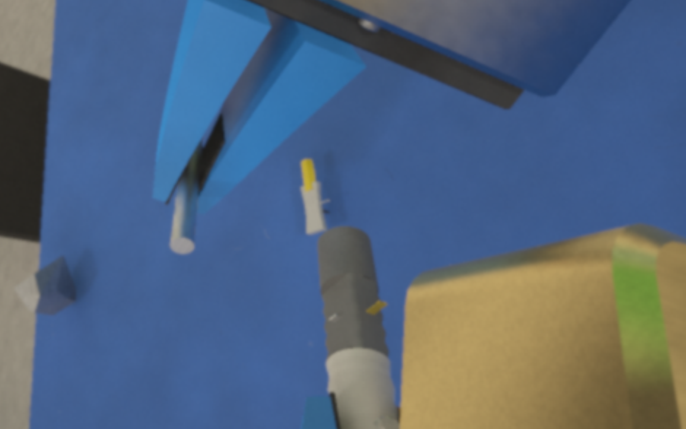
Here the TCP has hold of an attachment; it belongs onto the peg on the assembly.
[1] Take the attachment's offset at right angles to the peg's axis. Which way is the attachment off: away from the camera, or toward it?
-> toward

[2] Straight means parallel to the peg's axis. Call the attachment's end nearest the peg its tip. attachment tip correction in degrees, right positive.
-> -3

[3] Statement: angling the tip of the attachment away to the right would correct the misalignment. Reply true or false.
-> false

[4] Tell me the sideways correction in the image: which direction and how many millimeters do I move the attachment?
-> Left, 33.2 mm

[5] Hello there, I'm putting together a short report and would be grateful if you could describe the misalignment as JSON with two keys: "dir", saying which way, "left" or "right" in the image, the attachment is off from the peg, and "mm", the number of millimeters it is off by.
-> {"dir": "right", "mm": 33.2}
